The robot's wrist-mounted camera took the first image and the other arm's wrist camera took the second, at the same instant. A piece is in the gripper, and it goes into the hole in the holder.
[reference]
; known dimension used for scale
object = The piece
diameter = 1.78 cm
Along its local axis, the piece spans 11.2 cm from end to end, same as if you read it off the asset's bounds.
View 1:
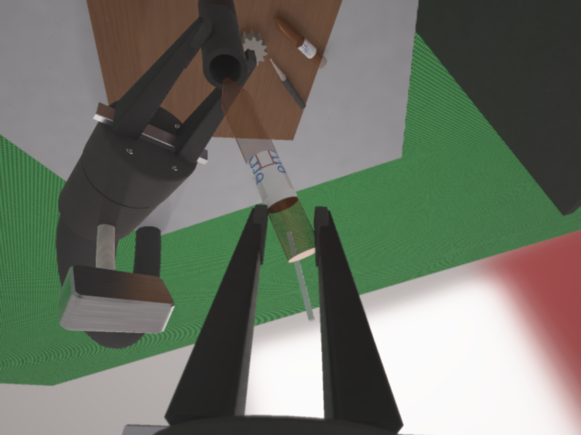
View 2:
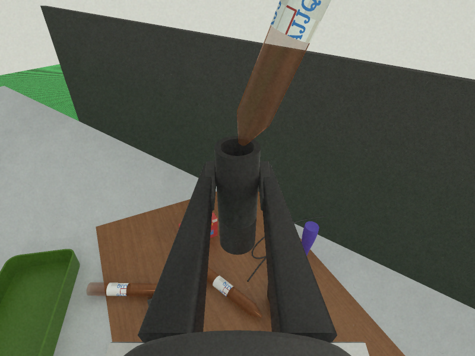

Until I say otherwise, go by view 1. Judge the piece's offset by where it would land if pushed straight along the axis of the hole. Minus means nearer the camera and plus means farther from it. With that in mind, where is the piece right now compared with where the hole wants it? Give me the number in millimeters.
+4.1 mm
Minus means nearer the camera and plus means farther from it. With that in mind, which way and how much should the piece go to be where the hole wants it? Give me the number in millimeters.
-4.1 mm
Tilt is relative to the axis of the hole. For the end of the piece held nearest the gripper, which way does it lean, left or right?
right
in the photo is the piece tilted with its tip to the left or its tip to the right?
left
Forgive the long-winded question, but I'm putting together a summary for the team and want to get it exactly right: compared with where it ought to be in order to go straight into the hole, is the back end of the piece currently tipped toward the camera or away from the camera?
Away
